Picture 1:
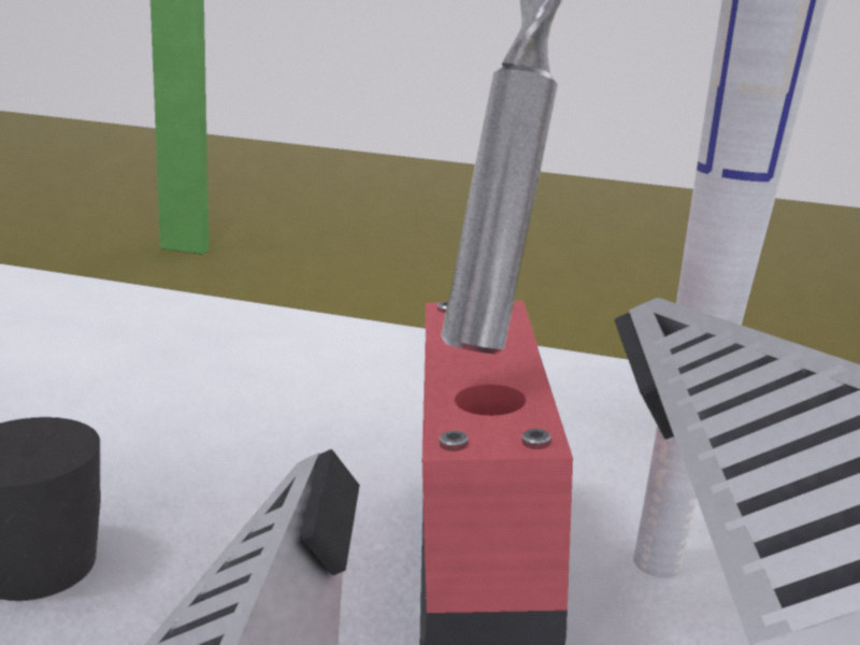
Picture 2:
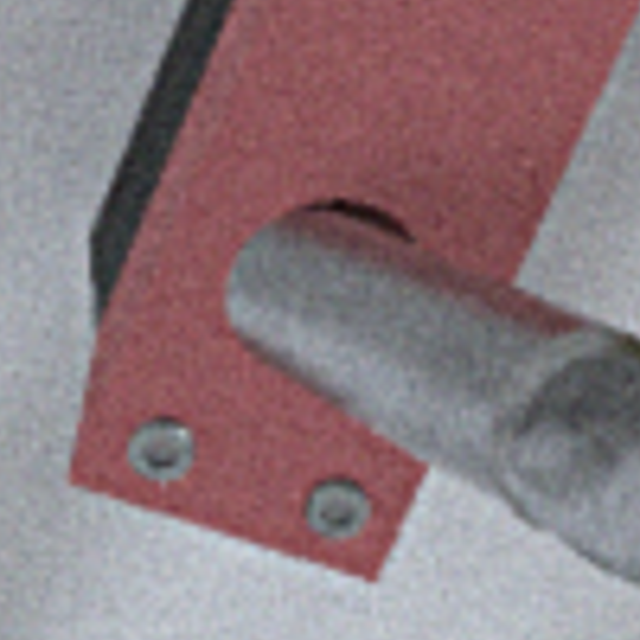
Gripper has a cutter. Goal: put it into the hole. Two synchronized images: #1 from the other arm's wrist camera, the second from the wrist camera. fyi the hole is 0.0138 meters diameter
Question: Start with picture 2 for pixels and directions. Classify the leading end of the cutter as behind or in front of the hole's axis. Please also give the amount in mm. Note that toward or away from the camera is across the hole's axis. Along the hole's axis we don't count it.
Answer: 3.2 mm in front

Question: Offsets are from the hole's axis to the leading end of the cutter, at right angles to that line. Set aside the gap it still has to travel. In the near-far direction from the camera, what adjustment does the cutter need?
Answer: Move it farther from the camera.

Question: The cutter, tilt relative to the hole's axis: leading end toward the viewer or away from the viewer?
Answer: Away

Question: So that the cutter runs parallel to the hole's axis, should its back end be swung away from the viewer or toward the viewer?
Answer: Away

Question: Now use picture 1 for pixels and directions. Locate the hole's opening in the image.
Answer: (490, 399)

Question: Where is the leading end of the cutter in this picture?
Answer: (471, 348)

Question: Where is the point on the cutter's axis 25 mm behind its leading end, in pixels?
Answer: (497, 219)

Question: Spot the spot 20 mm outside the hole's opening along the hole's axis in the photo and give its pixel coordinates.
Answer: (489, 301)

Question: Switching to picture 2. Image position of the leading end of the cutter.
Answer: (305, 291)

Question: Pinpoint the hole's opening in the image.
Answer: (338, 284)

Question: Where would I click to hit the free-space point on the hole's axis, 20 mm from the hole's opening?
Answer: (341, 384)

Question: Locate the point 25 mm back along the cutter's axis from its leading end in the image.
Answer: (427, 352)

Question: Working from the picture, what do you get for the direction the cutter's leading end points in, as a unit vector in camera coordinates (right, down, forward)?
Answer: [-0.52, -0.17, 0.84]

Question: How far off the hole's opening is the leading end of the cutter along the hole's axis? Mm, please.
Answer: 9.9 mm

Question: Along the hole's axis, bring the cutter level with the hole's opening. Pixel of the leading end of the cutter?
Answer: (305, 245)

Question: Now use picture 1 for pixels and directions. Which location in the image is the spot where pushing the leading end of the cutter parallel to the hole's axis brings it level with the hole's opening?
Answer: (471, 395)

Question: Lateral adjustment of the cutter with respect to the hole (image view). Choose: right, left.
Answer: Right
